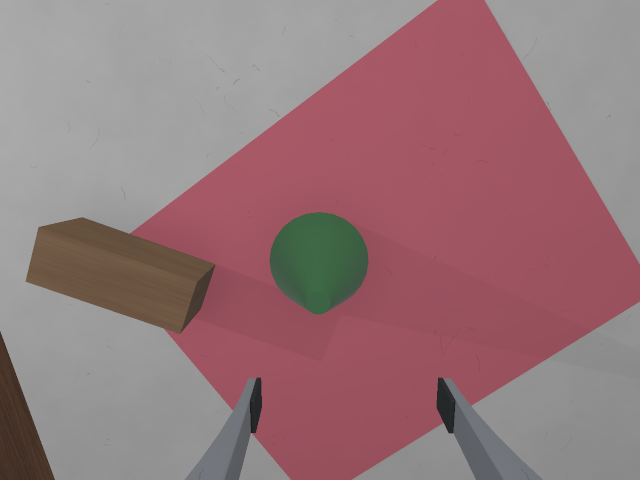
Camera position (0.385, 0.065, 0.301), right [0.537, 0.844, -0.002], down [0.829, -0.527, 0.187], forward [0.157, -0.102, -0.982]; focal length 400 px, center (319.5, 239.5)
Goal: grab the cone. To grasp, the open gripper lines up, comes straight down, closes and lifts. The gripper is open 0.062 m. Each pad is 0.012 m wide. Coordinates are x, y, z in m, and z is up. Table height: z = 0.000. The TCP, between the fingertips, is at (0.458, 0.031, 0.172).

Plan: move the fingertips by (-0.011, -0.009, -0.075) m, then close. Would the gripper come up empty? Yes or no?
Yes

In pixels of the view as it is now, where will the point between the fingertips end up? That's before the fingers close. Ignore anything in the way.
(314, 305)

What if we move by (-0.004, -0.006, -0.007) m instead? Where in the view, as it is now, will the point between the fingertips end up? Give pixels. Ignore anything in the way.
(327, 381)

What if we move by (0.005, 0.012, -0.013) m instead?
(379, 366)

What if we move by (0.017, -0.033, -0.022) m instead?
(301, 431)
